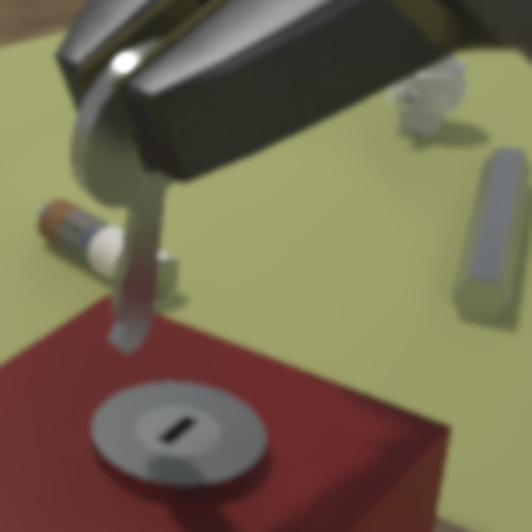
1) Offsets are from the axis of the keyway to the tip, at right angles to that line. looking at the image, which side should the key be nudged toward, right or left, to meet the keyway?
right
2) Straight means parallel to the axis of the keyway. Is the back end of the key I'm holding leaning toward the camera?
Yes.
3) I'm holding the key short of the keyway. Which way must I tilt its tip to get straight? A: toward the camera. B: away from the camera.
A
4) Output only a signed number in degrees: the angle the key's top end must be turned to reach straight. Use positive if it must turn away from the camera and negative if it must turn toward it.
12
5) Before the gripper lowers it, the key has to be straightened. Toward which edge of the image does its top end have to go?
Left
